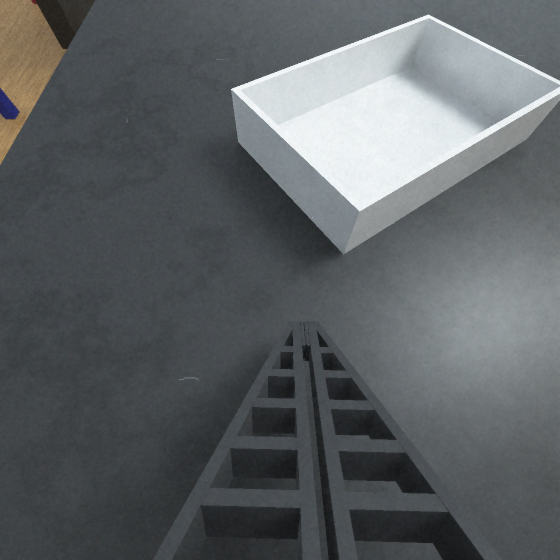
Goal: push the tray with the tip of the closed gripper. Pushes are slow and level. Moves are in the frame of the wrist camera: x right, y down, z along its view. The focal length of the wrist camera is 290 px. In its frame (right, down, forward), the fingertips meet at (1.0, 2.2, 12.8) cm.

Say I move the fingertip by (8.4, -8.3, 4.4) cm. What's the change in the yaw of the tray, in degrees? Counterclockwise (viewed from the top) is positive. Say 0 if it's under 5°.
0
